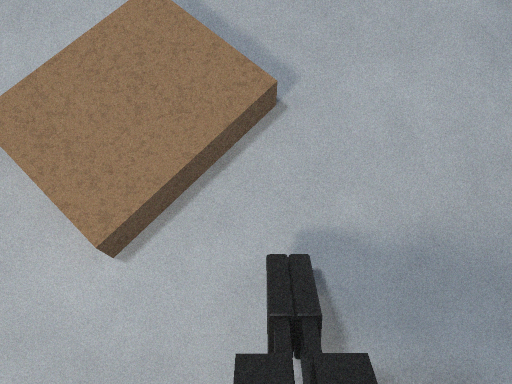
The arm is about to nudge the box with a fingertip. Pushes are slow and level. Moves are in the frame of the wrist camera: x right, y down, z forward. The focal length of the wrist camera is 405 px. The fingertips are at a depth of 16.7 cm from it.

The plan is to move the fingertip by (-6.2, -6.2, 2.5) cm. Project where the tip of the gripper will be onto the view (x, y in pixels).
(152, 131)

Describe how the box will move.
It slides along with almost no turn.
